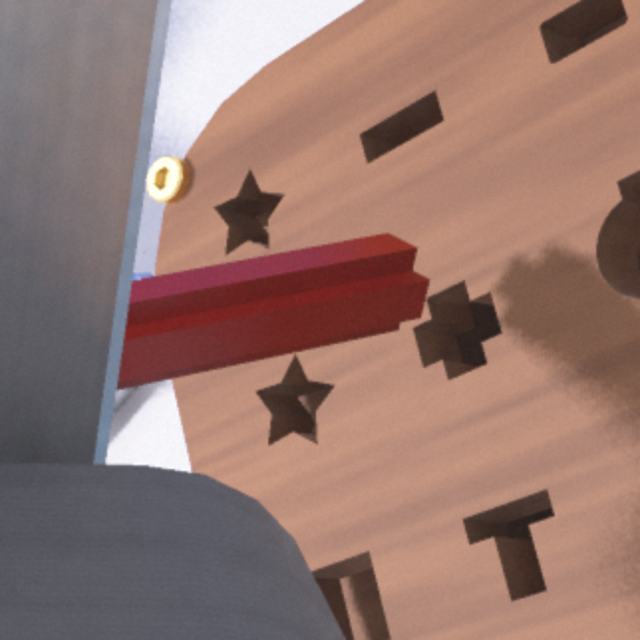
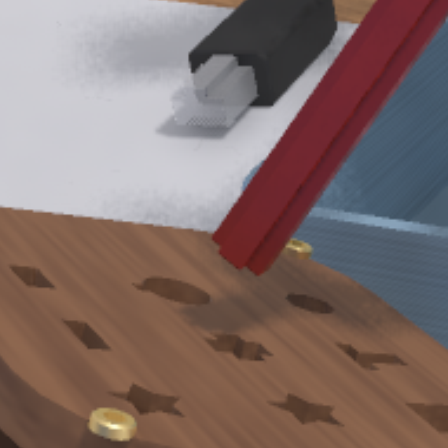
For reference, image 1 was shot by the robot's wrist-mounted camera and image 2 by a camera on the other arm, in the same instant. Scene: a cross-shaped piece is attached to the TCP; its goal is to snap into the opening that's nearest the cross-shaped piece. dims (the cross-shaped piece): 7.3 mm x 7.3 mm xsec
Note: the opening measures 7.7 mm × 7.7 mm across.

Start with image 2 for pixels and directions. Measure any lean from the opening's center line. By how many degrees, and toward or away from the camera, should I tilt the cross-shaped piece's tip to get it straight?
9 degrees, toward the camera.
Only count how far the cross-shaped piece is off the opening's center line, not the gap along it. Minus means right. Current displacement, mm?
3 mm
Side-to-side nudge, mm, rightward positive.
3 mm
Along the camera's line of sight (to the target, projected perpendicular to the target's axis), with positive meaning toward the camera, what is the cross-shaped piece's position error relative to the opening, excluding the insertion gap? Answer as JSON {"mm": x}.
{"mm": -1}
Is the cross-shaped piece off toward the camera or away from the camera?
away from the camera
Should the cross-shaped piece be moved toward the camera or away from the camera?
toward the camera
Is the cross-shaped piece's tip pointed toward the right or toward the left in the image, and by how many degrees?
Toward the left, 17°
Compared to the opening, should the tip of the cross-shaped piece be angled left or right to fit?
Right.
